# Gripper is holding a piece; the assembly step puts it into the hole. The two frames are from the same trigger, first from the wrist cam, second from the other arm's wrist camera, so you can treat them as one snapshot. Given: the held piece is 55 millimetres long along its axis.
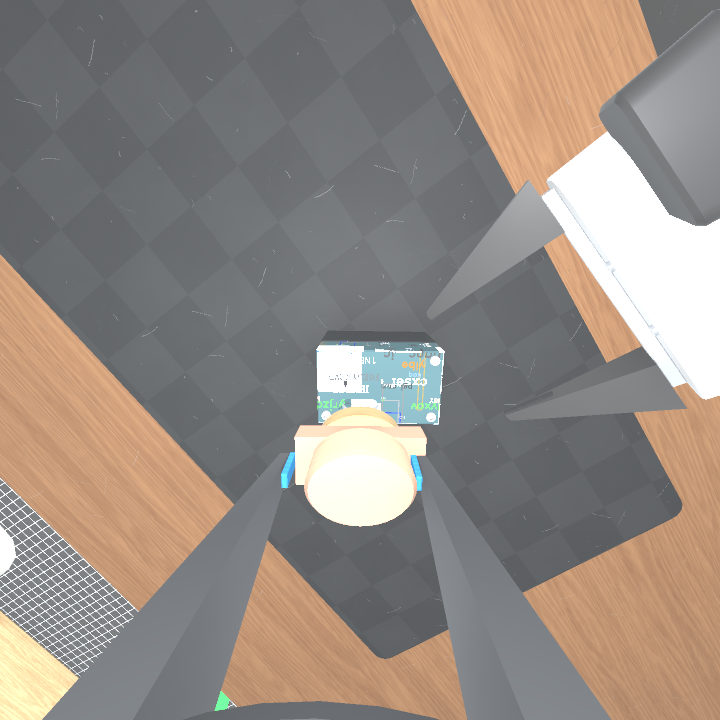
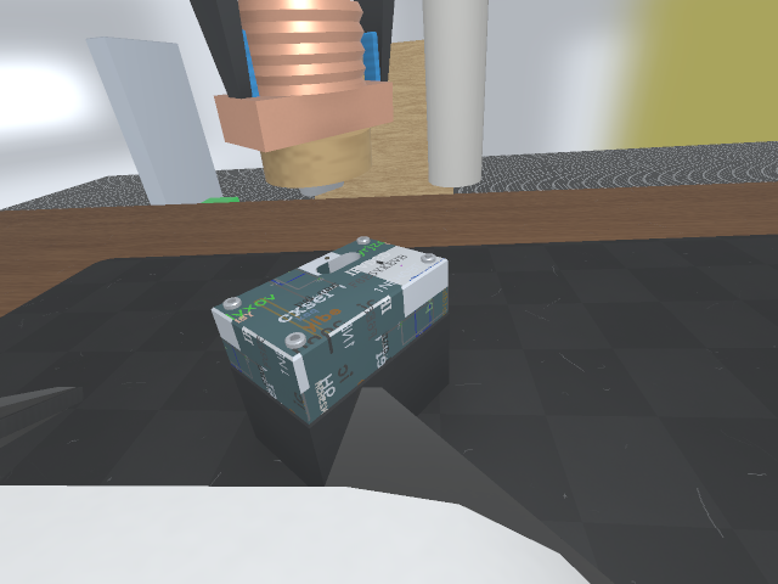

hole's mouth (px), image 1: (360, 405)
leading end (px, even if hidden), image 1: (359, 431)
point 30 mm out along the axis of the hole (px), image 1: (359, 428)
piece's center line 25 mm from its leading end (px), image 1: (360, 453)
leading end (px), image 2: (323, 189)
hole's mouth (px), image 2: (339, 262)
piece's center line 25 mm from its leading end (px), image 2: (314, 115)
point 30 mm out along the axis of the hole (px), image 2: (327, 189)
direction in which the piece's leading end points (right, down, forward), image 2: [0.02, 0.83, 0.56]
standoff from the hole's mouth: 29.9 mm
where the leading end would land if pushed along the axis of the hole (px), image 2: (335, 261)
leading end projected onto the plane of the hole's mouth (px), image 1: (360, 409)
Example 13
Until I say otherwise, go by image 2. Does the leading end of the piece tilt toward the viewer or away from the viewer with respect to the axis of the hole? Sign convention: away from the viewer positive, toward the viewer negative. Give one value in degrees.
5
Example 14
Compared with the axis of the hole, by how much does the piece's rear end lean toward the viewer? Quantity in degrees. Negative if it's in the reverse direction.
5
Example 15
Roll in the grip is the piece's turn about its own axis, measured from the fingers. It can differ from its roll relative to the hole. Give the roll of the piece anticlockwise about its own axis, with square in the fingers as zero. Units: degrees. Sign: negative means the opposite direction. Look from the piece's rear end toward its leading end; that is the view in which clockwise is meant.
0
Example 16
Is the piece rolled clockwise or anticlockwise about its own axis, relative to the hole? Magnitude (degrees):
0 deg
